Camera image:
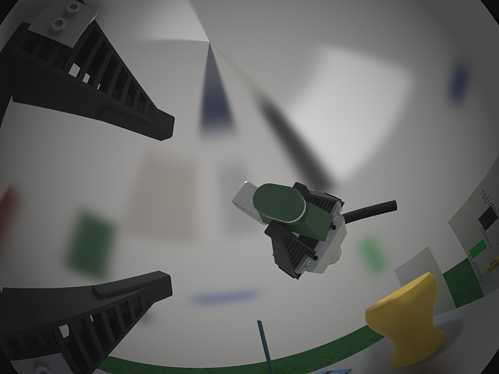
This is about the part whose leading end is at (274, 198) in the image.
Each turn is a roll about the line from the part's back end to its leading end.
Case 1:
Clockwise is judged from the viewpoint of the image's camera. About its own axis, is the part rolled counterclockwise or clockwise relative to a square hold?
counterclockwise
